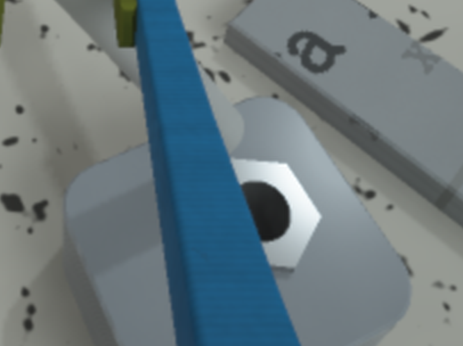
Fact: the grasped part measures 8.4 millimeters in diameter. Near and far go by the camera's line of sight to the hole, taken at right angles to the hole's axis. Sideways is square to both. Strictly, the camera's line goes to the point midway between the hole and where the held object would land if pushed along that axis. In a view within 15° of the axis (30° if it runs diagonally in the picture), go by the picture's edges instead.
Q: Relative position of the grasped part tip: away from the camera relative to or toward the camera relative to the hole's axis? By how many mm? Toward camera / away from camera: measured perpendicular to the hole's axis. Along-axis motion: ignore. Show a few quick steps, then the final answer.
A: Tip at (217, 130), hole at (260, 210)
Gap along the axis ≈ 9.0 mm
Pushed straight in, it lands at (209, 157)
Its miss has a component of 28.0 px away from the camera
Scale that way ≈ 6.13 px/mm
Offset = 28.0 / 6.13 = 4.6 mm
Answer: 4.6 mm away
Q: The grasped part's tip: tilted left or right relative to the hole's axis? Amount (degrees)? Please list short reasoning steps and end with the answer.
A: Tip at (217, 130)
30 mm back along its center line: (123, 24)
If it were straight, that would be at (249, 14)
The difference has a component of 115.1 px left
At about 8.12 px/mm, that's 115.1 / 8.12 = 14.2 mm
Its top leans asin(14.2 / 30) = 28° that way, so its tip points right
Answer: 28° right
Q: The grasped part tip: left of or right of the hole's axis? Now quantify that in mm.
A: 9.4 mm left
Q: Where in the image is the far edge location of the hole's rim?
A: (268, 183)
